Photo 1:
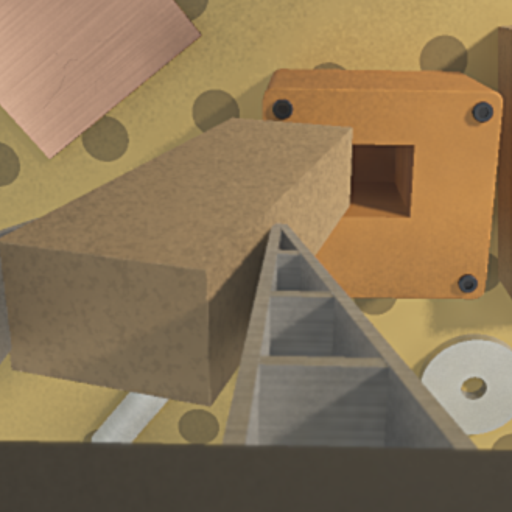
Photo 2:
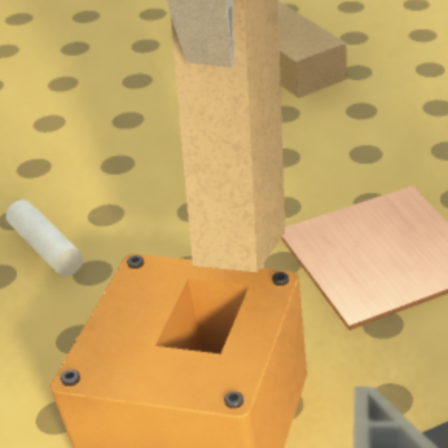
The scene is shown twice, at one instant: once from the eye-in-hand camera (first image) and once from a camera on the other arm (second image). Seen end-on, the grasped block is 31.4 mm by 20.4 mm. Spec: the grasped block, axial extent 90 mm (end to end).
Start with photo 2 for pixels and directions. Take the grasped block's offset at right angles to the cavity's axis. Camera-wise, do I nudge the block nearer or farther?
nearer
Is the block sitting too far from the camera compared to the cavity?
Yes
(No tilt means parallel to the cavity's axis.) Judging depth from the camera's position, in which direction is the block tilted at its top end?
Away from the camera's position
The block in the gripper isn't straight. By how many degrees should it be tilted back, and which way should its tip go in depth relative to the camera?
15°, tip away from the camera
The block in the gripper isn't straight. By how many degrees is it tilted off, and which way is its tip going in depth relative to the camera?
15°, tip toward the camera
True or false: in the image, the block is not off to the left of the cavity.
True
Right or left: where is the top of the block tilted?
right
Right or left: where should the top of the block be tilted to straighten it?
left
